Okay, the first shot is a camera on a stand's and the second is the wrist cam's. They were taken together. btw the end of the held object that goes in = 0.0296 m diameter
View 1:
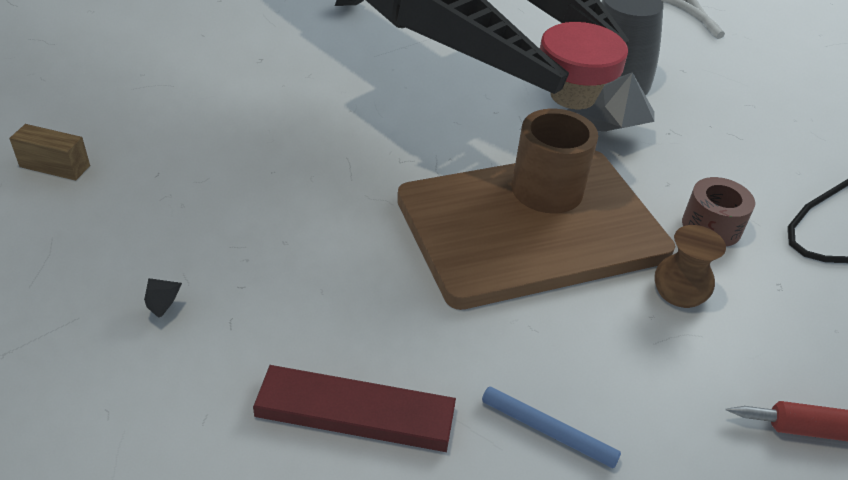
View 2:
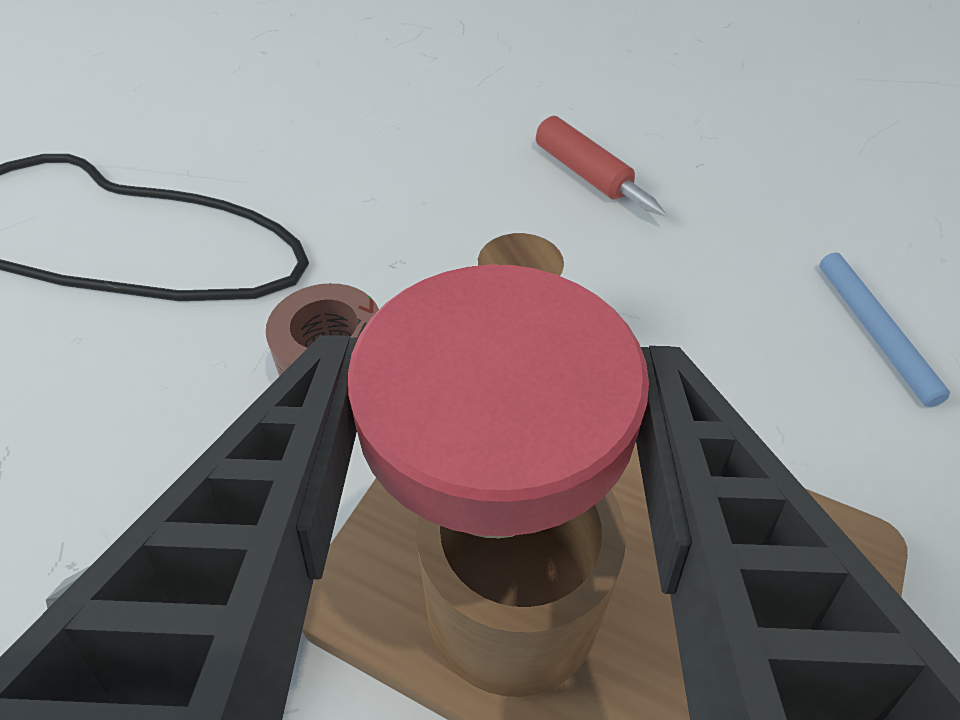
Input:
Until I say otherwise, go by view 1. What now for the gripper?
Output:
Shift the held object 3 mm left and 4 mm to the near side. Then push it straight in.
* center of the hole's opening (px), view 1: (560, 130)
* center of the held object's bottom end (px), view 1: (572, 96)
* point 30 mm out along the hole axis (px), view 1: (570, 80)
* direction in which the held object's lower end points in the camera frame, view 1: [-0.06, 0.72, 0.69]
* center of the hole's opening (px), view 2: (520, 527)
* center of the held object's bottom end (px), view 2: (494, 476)
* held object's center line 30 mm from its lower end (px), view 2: (498, 365)
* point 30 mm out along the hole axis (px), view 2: (529, 440)
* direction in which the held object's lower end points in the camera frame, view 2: [0.00, 0.63, 0.77]
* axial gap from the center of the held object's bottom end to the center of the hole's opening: 18 mm
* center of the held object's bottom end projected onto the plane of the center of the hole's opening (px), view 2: (492, 526)
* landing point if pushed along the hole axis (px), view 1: (566, 126)
